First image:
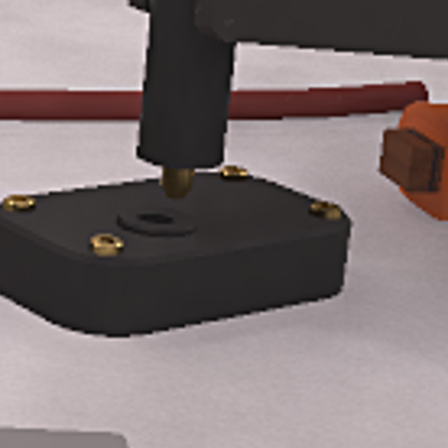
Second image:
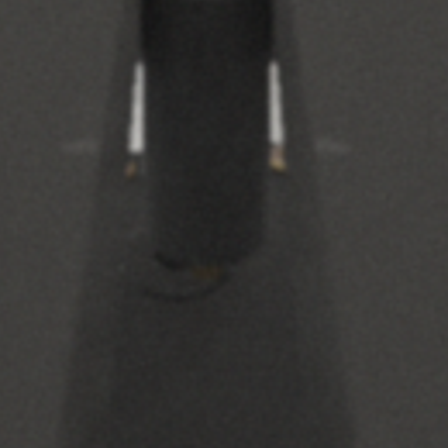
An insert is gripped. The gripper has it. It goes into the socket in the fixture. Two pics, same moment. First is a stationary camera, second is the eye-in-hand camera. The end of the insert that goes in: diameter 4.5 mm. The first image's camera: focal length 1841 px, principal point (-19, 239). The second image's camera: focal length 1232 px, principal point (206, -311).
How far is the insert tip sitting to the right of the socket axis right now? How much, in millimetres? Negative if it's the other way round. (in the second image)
2.9
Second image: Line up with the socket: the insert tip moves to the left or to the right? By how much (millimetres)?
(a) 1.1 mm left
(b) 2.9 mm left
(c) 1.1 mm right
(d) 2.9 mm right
b
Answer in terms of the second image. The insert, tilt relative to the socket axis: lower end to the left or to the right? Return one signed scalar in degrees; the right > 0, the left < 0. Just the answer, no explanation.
0
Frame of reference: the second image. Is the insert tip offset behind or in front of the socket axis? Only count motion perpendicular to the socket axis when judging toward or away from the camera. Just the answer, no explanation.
In front
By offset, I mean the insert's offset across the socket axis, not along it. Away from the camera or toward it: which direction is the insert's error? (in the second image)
Toward the camera.
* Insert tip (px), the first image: (175, 196)
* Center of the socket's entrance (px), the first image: (156, 217)
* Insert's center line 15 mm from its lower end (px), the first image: (186, 93)
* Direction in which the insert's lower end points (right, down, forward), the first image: [-0.07, 0.95, 0.31]
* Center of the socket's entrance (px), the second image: (177, 250)
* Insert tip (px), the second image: (206, 271)
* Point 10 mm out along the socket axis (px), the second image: (177, 165)
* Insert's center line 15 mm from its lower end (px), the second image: (206, 137)
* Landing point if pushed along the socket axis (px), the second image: (206, 286)
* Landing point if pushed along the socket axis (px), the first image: (174, 208)
